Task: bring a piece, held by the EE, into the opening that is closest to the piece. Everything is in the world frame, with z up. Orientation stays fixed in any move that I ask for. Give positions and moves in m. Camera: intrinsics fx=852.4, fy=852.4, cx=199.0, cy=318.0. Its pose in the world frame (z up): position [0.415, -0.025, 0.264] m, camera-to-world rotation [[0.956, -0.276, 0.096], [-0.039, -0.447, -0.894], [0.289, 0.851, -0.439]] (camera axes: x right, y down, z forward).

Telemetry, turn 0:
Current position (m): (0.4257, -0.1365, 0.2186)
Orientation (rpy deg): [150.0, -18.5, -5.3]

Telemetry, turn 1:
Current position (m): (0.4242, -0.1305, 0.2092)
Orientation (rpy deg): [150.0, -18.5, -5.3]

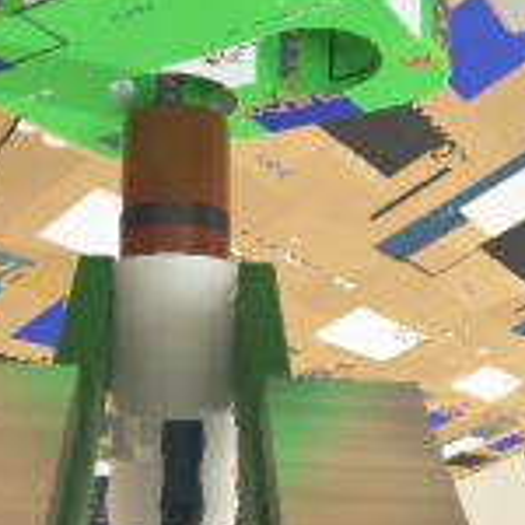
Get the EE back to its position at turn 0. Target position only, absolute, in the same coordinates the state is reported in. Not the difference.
(0.4257, -0.1365, 0.2186)
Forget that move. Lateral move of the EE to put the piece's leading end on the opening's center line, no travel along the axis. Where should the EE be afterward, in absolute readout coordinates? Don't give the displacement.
(0.4240, -0.1286, 0.2097)
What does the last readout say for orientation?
[150.0, -18.5, -5.3]
